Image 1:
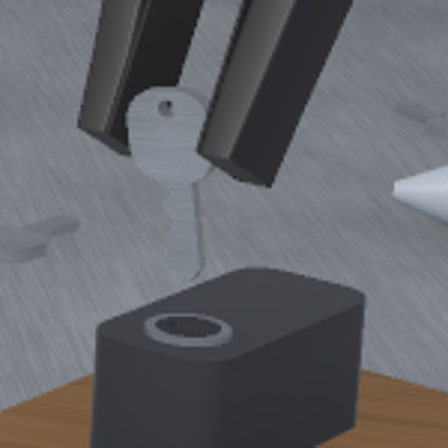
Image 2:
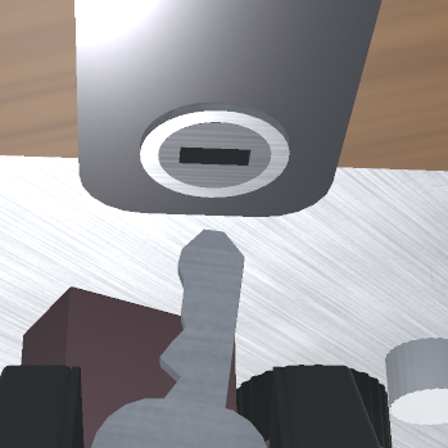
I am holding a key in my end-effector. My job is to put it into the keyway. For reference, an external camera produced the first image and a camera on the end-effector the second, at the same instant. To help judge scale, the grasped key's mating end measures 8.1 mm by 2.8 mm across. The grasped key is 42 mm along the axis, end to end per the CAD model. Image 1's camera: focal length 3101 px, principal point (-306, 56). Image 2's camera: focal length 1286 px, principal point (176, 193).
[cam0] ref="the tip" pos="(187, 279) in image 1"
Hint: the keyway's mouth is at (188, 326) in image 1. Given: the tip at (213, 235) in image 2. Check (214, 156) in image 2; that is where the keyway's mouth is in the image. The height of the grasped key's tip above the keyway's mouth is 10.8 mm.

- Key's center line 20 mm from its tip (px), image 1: (178, 188)
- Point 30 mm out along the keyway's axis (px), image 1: (197, 191)
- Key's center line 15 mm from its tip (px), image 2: (197, 350)
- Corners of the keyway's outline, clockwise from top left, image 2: (180, 146), (251, 149), (248, 165), (178, 162)
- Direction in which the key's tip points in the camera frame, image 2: [0.14, -0.86, 0.49]
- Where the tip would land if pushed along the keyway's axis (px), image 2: (213, 162)
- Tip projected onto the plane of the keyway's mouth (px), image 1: (184, 328)
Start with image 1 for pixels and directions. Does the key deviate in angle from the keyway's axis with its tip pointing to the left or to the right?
Right
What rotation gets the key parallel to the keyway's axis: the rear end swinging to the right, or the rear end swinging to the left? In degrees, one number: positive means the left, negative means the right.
-8.7
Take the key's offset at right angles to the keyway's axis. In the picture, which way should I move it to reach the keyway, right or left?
right
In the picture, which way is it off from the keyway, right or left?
left
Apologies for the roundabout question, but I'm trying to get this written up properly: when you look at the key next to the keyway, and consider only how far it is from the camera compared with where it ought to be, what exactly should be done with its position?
Move it farther from the camera
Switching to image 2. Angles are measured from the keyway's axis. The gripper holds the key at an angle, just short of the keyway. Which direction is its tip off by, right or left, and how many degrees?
Right, 7.8 degrees
